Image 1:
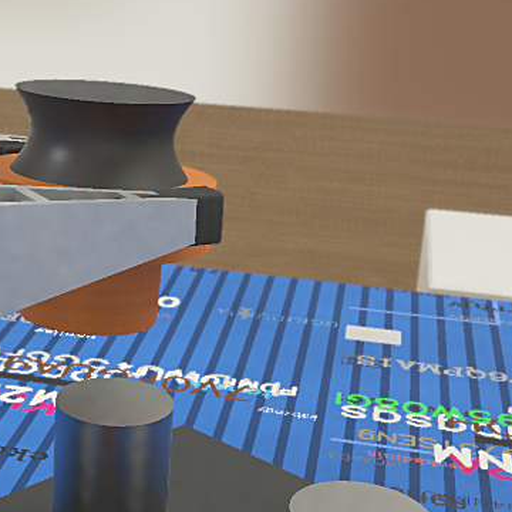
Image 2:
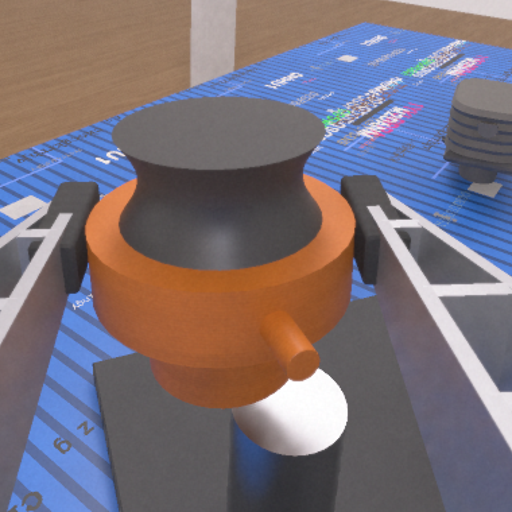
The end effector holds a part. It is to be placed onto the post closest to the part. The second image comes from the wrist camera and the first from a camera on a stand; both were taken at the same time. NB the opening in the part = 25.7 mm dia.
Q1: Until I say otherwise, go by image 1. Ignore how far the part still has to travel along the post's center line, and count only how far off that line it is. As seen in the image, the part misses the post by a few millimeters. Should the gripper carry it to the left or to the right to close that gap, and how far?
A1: To the right, 6.6 mm
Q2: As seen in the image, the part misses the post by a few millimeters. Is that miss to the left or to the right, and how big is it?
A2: To the left, 6.6 mm
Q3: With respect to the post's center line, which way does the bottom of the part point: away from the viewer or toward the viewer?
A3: Toward
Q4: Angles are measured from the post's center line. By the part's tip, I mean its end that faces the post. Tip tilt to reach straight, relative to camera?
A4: 4° away from the camera.
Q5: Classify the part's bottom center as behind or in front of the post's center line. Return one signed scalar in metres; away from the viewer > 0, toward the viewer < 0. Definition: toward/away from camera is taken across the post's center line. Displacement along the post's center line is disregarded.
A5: 0.0126
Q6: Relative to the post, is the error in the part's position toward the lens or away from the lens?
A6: Away from the lens
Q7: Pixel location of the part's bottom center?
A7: (87, 315)
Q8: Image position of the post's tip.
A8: (114, 400)
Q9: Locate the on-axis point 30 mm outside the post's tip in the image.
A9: (121, 264)
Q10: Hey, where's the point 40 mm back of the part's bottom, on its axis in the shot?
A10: (102, 131)
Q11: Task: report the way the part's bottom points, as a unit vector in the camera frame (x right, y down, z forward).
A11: [-0.07, 0.97, 0.23]
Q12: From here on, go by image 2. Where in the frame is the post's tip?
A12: (288, 403)
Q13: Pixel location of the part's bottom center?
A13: (224, 352)
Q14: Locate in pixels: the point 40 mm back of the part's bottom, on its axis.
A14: (220, 170)
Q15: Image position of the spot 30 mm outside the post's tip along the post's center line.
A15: (299, 287)
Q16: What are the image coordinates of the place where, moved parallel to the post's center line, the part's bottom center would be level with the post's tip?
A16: (222, 404)
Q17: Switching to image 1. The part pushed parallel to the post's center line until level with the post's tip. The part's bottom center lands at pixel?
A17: (84, 375)
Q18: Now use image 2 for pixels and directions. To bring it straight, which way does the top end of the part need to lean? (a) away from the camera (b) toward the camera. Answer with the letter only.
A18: b
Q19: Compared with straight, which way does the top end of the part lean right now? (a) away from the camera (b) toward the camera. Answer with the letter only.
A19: a
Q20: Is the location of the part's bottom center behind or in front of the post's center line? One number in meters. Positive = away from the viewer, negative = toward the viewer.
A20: -0.0018
